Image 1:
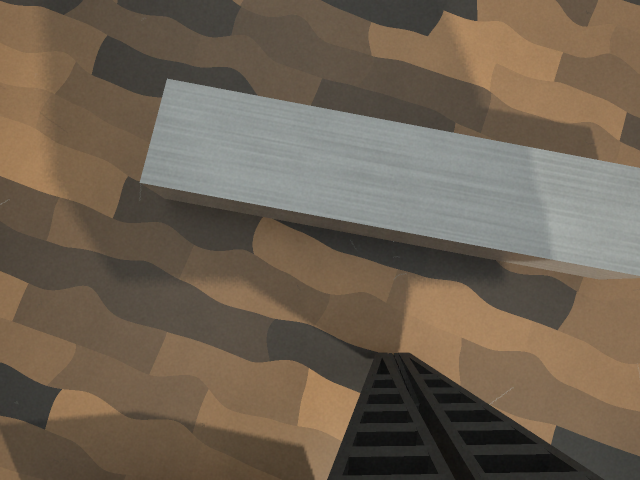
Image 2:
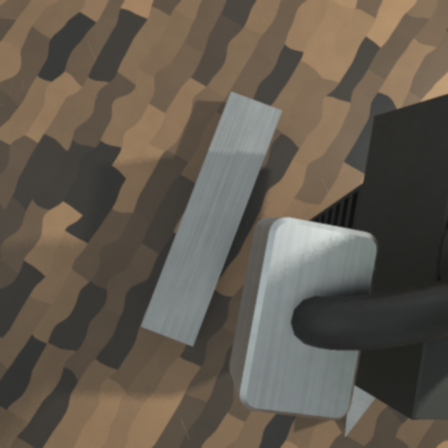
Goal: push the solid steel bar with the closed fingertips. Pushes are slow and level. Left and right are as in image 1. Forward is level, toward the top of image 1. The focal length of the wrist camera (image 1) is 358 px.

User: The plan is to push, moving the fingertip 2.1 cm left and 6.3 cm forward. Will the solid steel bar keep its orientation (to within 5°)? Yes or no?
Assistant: No
